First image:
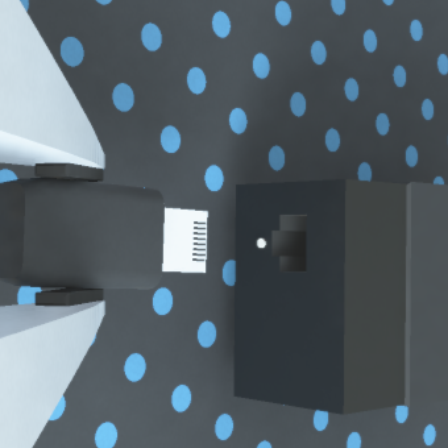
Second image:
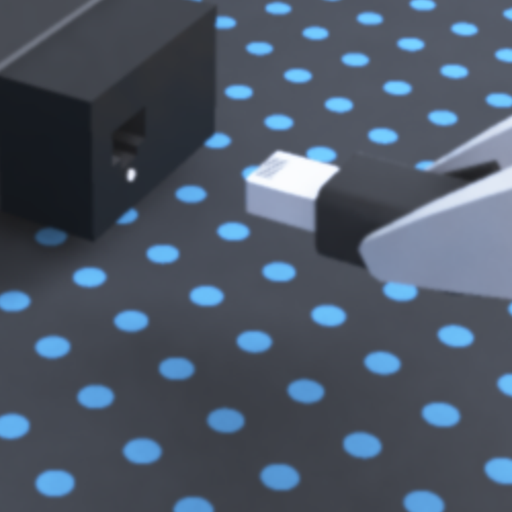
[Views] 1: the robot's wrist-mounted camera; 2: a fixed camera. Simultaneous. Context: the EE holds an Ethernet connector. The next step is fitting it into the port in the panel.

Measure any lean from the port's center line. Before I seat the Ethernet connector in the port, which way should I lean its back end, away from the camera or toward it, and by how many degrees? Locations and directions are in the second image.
Away from the camera, by 3 degrees.

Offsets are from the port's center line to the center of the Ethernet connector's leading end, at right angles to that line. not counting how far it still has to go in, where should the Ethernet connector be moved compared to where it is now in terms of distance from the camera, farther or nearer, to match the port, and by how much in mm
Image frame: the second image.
nearer, 0.7 mm

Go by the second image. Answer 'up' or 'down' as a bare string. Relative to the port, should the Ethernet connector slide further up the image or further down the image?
up
